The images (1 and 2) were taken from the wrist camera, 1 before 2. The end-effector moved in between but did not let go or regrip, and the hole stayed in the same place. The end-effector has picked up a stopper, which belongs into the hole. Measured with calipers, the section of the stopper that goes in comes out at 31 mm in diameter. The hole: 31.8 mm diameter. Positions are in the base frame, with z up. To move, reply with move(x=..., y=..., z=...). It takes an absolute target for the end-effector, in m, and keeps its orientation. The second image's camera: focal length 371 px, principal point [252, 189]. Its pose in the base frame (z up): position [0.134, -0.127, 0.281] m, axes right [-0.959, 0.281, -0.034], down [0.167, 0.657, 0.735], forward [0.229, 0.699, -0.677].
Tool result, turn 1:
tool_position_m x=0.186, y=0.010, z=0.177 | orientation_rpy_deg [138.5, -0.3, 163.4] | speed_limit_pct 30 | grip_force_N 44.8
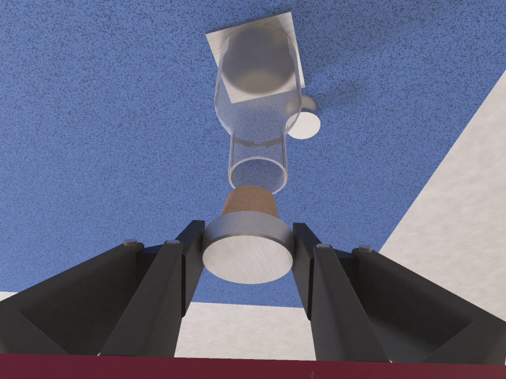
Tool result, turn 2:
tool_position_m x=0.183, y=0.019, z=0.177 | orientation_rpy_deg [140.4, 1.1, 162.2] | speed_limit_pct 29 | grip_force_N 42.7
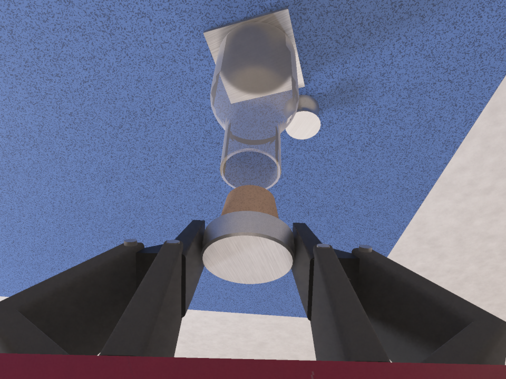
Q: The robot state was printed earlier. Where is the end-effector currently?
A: x=0.183, y=0.019, z=0.177
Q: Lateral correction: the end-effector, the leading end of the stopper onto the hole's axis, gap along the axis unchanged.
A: move(x=0.184, y=0.020, z=0.177)
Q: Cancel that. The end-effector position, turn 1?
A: x=0.186, y=0.010, z=0.177
